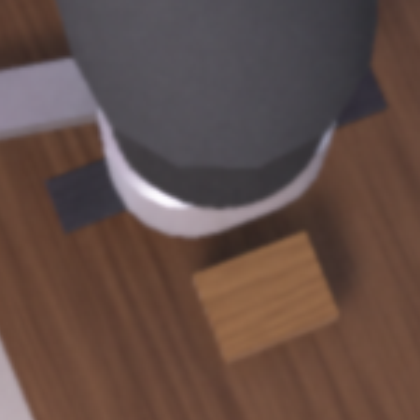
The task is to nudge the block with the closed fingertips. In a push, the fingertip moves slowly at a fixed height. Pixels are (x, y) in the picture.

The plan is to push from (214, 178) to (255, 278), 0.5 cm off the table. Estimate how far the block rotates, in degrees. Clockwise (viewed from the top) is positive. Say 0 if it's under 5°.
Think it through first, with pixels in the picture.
In the picture, it goes mostly down.
The center of mass is at (265, 298).
The push's line passes through the center of mass.
Pushing down, through the center of mass, slides it with almost no turn.
Answer: 0
